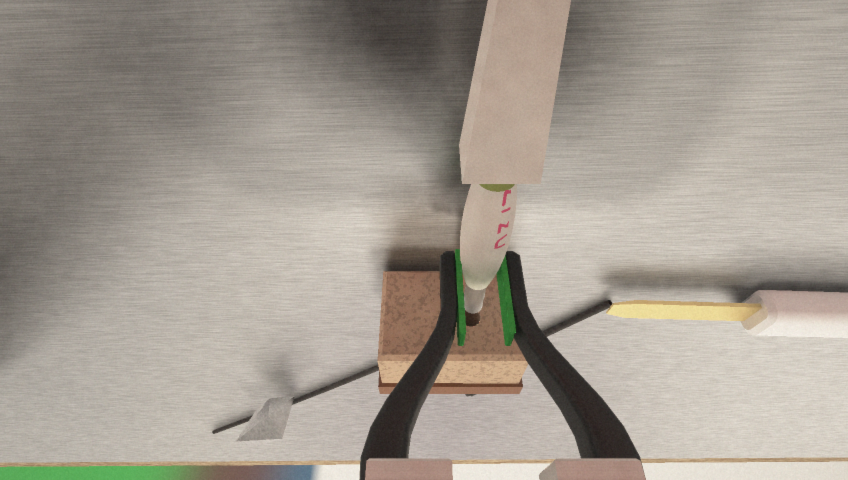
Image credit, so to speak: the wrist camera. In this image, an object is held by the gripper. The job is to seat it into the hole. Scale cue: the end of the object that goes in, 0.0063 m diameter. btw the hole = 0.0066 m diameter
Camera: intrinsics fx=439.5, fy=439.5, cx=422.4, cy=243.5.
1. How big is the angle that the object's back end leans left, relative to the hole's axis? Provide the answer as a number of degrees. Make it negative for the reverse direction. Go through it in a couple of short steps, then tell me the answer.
Tip at [472, 305]
50 mm back along its center line: [491, 199]
If it were straight, that would be at [492, 198]
The difference has a component of 0.2 px left
At about 4.35 px/mm, that's 0.2 / 4.35 = 0.0 mm
Its back end leans asin(0.0 / 50) = 0° that way
Final answer: 0

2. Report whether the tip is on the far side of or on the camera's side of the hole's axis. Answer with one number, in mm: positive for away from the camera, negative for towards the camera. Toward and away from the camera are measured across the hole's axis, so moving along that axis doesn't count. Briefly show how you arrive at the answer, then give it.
Tip at [472, 305], hole at [470, 317]
Gap along the axis ≈ 4.7 mm
Pushed straight in, it lands at [471, 312]
Its miss has a component of 4.9 px away from the camera
Scale that way ≈ 2.69 px/mm
Offset = 4.9 / 2.69 = 1.8 mm
Final answer: 1.8

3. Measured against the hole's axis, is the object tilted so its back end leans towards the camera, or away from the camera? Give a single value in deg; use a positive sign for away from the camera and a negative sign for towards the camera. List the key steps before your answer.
Tip at [472, 305]
50 mm back along its center line: [491, 199]
If it were straight, that would be at [492, 198]
The difference has a component of 0.3 px towards the camera
At about 3.14 px/mm, that's 0.3 / 3.14 = 0.1 mm
Its back end leans asin(0.1 / 50) = 0° that way
Final answer: 0
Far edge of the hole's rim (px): [471, 308]
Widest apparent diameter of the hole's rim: 20 px
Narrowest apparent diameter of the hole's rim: 18 px
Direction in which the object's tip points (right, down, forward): [0.00, 0.60, 0.80]
